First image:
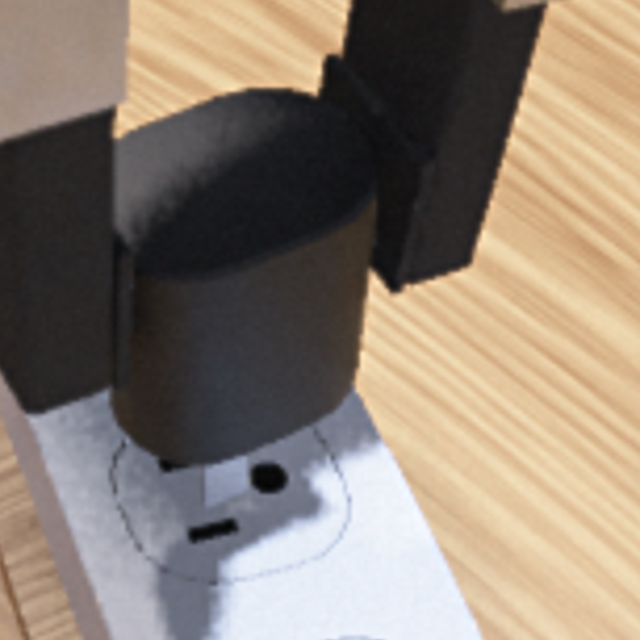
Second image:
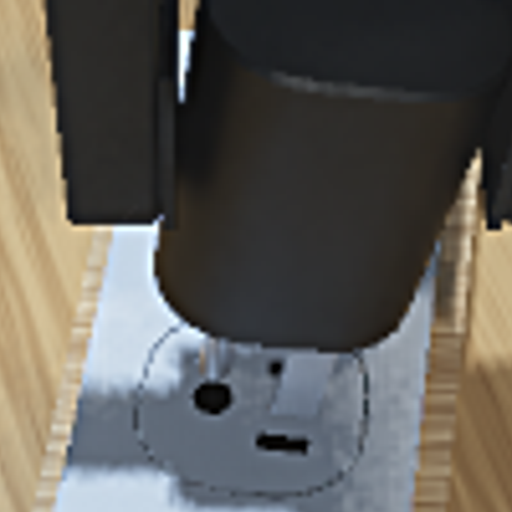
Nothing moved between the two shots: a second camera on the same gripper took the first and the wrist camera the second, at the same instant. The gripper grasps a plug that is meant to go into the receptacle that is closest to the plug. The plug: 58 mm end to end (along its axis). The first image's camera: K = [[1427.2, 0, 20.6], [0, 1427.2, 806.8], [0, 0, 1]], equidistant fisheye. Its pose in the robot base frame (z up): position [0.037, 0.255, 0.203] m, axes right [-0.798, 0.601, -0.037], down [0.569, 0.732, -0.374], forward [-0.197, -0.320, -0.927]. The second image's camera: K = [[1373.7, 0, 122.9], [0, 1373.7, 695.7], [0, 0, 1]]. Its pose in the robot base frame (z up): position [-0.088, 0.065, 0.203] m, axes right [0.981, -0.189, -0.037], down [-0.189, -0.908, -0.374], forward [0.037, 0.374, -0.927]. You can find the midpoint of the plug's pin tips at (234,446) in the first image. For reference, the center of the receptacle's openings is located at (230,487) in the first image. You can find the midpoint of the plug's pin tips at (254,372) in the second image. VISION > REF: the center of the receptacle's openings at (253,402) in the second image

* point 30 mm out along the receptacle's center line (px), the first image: (251,354)
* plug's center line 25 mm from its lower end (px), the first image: (233,347)
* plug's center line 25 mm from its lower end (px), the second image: (292,244)
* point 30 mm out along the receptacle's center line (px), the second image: (265,266)
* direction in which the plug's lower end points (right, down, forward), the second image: [-0.10, 0.42, 0.90]
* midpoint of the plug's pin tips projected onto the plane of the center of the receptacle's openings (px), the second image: (251,407)
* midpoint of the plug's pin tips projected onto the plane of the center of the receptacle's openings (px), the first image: (229,481)
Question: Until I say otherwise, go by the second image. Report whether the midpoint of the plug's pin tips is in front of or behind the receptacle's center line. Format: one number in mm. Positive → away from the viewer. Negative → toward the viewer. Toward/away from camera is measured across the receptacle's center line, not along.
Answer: -1
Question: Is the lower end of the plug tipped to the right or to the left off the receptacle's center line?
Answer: left
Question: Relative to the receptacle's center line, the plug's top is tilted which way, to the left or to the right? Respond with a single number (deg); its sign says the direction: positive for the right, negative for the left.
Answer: 7.5
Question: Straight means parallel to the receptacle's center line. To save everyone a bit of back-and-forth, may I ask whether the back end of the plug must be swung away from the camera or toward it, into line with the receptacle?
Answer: Toward
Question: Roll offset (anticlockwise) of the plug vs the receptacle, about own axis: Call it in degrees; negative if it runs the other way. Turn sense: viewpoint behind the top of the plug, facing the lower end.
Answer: 7.8
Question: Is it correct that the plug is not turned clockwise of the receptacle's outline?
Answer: Yes
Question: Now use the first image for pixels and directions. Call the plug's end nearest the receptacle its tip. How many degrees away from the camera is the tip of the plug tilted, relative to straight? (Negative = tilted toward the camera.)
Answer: 7.2°
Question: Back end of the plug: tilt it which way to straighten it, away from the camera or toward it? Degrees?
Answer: Away from the camera, 7.2°
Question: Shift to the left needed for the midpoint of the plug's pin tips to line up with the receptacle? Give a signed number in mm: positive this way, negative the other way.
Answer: 0
